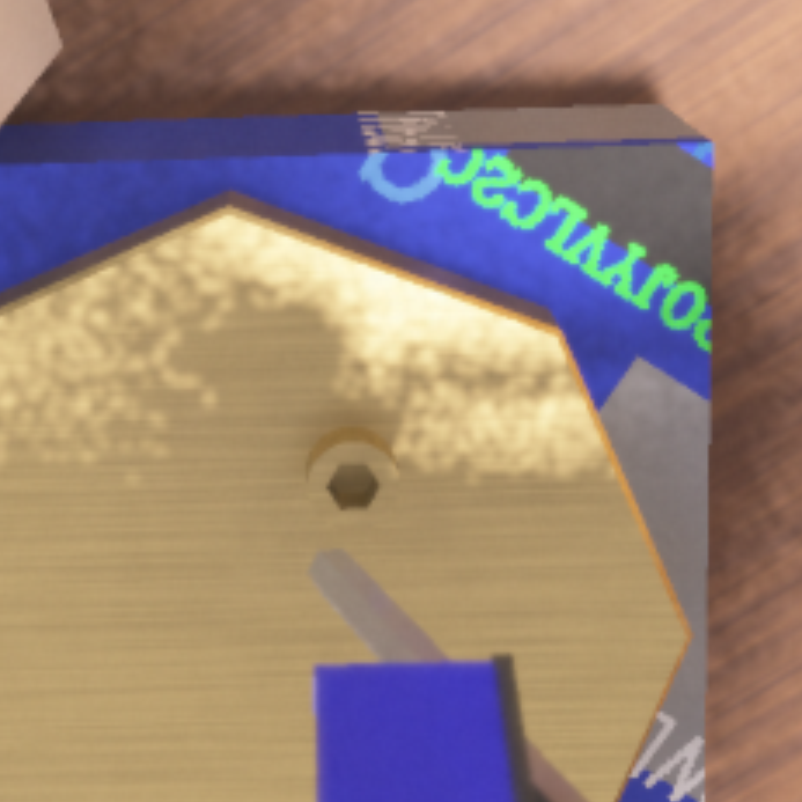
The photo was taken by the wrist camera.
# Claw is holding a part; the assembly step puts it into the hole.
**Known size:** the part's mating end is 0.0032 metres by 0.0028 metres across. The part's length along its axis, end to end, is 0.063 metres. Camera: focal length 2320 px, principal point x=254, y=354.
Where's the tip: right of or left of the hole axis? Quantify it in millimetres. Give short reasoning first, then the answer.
Tip at x=330, y=569, hole at x=353, y=486
Gap along the axis ≈ 10.8 mm
Pushed straight in, it lands at x=326, y=519
Its miss has a component of 30.5 px left
Scale that way ≈ 14.45 px/mm
Offset = 30.5 / 14.45 = 2.1 mm
=> Left, 2.1 mm

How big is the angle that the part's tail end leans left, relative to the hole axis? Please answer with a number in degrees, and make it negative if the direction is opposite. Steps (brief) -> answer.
Tip at x=330, y=569
10 mm back along its center line: x=370, y=613
If it were straight, that would be at x=335, y=622
The difference has a component of 36.1 px right
At about 16.49 px/mm, that's 36.1 / 16.49 = 2.2 mm
Its tail end leans asin(2.2 / 10) = 13° that way, so its tip points left
=> -13

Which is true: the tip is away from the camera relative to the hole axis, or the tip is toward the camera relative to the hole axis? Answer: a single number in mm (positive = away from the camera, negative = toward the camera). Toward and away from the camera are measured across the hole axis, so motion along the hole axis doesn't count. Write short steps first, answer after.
Tip at x=330, y=569, hole at x=353, y=486
Gap along the axis ≈ 10.8 mm
Pushed straight in, it lands at x=326, y=519
Its miss has a component of 29.5 px away from the camera
Scale that way ≈ 13.83 px/mm
Offset = 29.5 / 13.83 = 2.1 mm
=> 2.1
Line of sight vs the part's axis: 21°
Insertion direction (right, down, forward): [0.00, -0.23, 0.97]
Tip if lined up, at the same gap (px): x=359, y=534
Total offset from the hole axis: 3.0 mm
